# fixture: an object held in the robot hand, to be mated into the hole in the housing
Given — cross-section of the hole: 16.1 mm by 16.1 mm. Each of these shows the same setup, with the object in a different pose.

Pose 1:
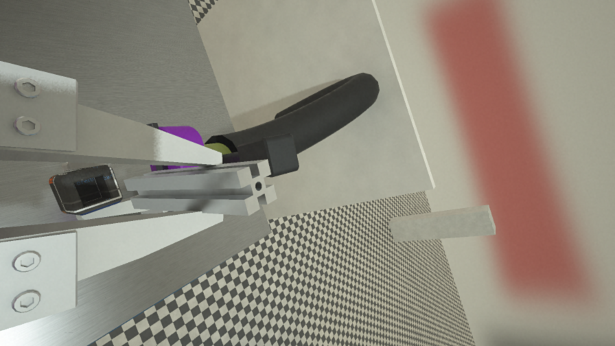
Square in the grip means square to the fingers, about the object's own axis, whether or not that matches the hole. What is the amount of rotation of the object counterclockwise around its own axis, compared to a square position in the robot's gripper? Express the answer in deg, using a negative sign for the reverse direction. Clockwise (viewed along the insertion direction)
18

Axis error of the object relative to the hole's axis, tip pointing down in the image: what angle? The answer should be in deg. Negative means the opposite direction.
0

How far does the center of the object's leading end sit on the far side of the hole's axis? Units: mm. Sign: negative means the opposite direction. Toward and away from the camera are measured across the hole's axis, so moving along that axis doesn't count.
-0.3

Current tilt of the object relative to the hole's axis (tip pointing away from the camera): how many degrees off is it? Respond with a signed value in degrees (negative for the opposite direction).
0

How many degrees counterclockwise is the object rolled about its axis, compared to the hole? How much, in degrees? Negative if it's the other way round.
0

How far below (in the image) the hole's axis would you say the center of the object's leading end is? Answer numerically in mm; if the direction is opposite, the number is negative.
0.1
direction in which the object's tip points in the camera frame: [-0.83, 0.05, 0.56]

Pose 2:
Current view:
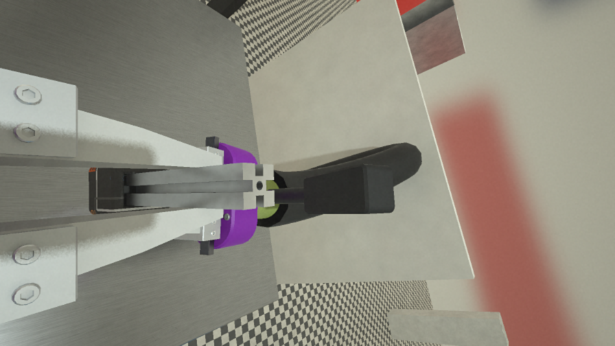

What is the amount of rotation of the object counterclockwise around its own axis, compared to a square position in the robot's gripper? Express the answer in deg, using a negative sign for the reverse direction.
0

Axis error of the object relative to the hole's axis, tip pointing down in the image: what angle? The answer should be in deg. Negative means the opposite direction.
0

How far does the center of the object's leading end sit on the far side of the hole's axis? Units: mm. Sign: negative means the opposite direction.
0.0

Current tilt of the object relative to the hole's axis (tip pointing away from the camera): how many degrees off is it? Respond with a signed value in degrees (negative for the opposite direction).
0

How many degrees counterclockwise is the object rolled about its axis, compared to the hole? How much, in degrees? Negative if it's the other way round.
0

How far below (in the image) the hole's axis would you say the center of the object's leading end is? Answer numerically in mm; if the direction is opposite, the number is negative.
0.0
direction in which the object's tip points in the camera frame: [-0.83, 0.05, 0.55]

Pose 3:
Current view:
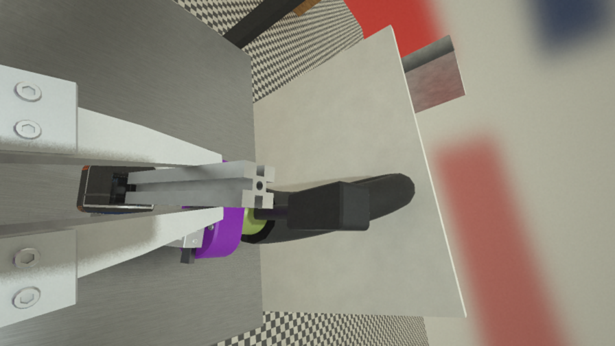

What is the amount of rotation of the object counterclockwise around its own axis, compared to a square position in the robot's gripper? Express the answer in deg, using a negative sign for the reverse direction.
-7

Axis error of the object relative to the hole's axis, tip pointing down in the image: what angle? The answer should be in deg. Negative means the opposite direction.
0

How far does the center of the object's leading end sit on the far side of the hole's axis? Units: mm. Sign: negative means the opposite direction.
0.0

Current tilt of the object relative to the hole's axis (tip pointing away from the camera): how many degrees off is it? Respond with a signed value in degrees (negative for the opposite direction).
0

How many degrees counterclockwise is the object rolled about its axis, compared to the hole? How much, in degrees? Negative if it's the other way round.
0

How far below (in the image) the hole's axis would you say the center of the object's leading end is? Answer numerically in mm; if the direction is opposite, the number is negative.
0.3
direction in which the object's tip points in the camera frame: [-0.83, 0.05, 0.55]

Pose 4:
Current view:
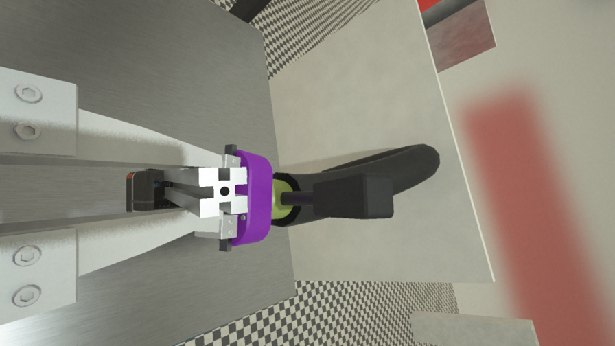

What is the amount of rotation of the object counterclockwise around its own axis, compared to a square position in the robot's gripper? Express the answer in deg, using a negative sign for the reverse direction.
1

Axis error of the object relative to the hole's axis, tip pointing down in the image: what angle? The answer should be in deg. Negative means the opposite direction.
-3

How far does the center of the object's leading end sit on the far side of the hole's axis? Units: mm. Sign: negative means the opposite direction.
-0.3

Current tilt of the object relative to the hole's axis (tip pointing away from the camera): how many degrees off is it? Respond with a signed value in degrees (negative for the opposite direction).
17

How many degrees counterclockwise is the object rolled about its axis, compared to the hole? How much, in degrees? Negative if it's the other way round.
2

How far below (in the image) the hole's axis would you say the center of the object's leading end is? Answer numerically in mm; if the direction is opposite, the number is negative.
-6.3
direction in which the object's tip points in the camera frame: [-0.57, 0.00, 0.82]

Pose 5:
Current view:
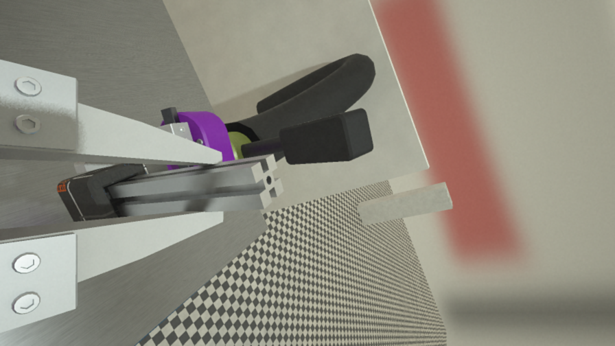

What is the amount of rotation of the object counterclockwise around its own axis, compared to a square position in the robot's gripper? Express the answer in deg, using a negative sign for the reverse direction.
22

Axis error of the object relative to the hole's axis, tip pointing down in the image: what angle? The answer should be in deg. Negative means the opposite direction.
0

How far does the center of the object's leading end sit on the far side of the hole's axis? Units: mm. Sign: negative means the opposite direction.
-0.1

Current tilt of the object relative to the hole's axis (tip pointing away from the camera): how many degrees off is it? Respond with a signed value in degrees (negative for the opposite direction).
0

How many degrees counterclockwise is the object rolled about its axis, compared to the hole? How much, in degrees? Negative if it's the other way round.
0

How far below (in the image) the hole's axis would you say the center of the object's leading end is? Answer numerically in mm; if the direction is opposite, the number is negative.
-0.1
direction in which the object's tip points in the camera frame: [-0.90, 0.10, 0.43]

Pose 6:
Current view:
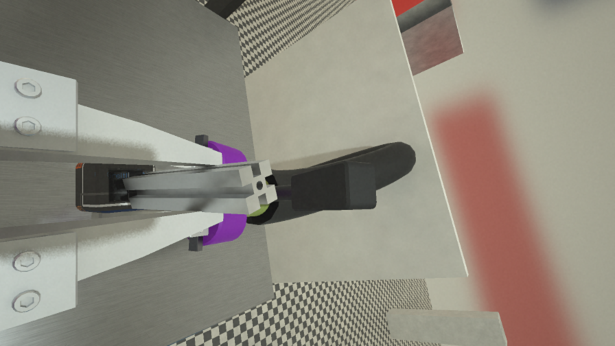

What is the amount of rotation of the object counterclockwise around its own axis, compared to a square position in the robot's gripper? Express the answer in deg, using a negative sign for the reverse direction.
16

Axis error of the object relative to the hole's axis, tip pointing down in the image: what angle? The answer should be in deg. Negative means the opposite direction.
0

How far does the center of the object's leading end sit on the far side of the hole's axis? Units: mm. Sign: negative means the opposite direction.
2.8

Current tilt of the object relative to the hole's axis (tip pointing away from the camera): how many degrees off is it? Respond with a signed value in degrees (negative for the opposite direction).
0

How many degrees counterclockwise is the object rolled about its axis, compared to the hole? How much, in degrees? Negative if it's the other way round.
16

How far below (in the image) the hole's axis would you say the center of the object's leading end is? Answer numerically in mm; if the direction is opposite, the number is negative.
2.3
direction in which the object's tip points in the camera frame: [-0.83, 0.05, 0.55]

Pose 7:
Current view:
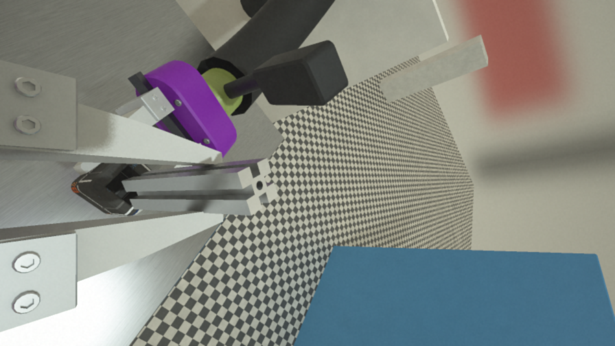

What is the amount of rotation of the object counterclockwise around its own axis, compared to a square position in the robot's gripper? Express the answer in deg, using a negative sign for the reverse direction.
22

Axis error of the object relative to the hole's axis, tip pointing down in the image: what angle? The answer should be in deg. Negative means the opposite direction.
0

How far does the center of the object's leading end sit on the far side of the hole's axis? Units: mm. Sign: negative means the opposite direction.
-2.3

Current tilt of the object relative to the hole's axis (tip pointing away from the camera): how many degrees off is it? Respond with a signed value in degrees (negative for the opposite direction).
0

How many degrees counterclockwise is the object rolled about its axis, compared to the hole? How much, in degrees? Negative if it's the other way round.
-26

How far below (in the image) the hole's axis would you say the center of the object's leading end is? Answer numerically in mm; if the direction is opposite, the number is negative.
2.4
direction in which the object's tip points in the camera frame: [-0.83, 0.05, 0.55]

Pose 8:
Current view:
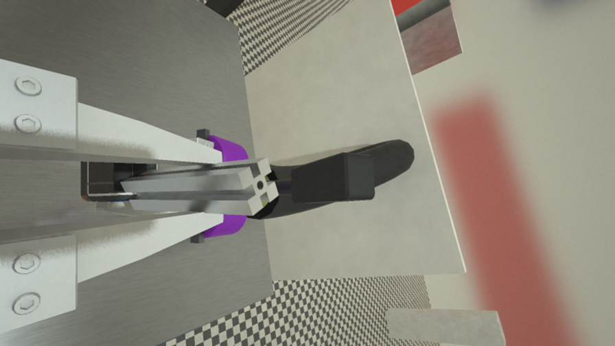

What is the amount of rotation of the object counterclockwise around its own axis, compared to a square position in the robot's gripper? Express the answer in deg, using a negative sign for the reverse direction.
23

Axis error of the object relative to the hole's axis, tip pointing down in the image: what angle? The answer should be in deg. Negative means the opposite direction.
0

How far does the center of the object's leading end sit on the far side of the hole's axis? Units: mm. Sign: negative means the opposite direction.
-0.8

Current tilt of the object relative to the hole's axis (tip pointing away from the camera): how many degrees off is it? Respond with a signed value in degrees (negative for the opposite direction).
0

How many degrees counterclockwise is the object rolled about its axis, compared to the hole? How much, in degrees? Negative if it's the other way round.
23

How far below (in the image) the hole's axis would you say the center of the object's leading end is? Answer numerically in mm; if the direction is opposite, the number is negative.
7.5
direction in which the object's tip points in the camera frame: [-0.84, 0.05, 0.54]
